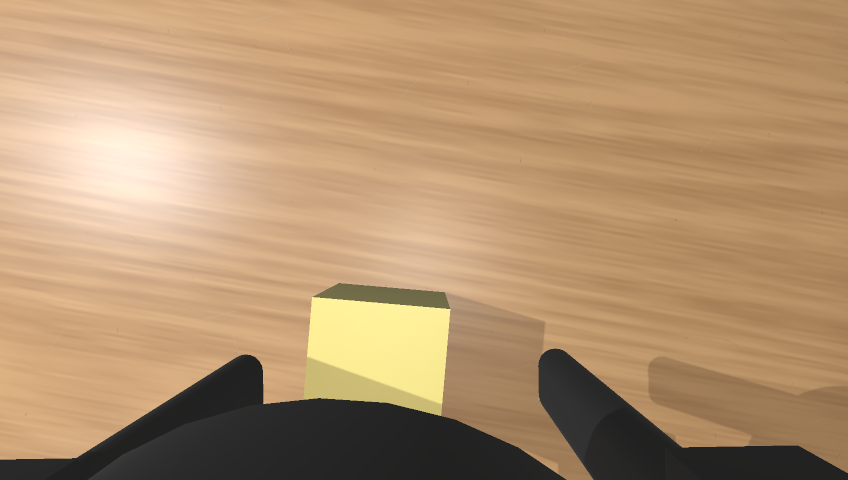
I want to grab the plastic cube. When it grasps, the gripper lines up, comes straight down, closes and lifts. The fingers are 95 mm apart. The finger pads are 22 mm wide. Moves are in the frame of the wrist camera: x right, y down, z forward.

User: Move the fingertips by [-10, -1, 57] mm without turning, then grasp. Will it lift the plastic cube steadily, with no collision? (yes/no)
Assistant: yes

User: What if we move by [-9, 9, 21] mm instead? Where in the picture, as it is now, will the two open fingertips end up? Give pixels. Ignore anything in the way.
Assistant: [259, 390] and [500, 386]

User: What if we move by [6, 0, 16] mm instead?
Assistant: [294, 370] and [542, 366]

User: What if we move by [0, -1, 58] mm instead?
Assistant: [307, 342] and [506, 338]

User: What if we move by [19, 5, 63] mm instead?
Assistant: [350, 353] and [544, 349]

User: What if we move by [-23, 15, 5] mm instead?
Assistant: [206, 421] and [469, 417]

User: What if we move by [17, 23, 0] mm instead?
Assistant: [313, 449] and [586, 444]

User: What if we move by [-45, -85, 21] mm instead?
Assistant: [170, 152] and [410, 147]

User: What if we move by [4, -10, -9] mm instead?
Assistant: [268, 364] and [557, 358]
